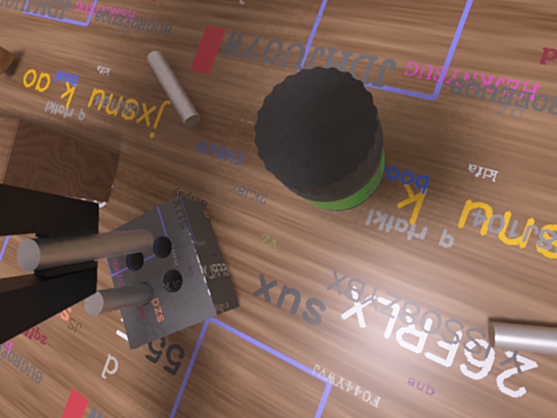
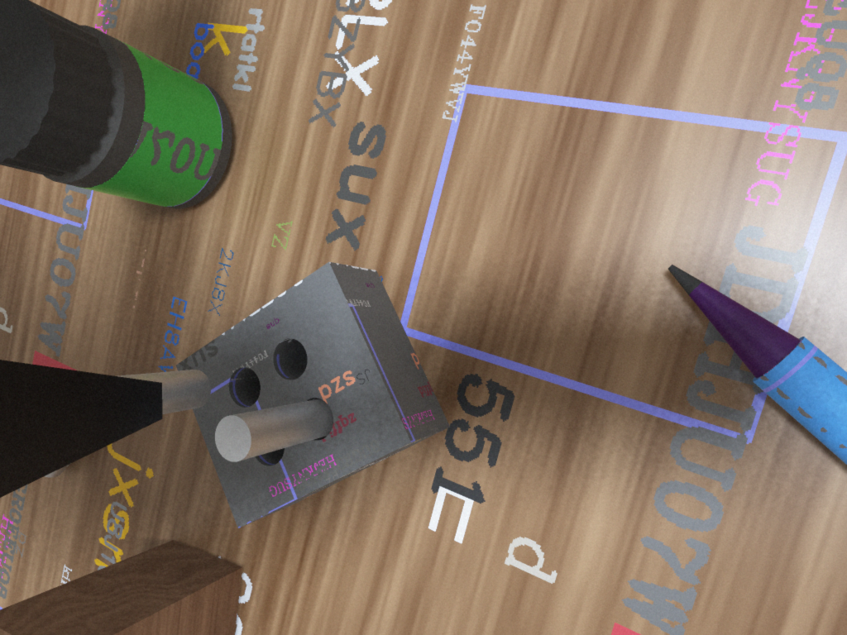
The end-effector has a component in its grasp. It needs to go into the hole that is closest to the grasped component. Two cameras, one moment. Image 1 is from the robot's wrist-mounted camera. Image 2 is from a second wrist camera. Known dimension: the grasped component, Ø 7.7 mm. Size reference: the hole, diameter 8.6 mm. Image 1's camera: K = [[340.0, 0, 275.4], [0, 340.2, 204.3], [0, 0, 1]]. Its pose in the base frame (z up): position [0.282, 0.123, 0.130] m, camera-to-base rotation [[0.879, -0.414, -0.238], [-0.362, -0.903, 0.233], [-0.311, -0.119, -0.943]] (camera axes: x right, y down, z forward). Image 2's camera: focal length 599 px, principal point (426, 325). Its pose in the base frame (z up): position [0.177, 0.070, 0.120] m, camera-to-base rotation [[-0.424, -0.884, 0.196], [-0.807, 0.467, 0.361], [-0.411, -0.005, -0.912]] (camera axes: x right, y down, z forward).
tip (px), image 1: (144, 240)
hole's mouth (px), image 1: (162, 247)
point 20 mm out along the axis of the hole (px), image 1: (123, 247)
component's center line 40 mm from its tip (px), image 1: (28, 254)
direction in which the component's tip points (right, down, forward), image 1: [0.31, 0.01, 0.95]
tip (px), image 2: (194, 388)
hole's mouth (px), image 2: (244, 387)
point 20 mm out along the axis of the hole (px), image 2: (169, 397)
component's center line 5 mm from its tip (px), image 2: (176, 391)
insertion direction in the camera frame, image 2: [0.41, 0.01, 0.91]
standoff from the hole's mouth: 11.5 mm
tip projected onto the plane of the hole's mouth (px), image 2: (235, 384)
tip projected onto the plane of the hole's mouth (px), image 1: (164, 240)
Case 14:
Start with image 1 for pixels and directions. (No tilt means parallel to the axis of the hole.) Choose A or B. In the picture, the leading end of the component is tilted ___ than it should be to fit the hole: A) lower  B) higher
B
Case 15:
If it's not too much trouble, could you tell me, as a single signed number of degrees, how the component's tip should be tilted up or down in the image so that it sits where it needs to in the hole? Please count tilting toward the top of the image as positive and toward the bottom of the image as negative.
-6°
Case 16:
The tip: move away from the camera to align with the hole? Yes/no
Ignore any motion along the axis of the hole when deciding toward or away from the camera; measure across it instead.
yes
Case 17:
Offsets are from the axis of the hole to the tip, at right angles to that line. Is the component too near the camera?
Yes
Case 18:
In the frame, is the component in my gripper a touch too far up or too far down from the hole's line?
up
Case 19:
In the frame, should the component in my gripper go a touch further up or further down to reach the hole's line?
down
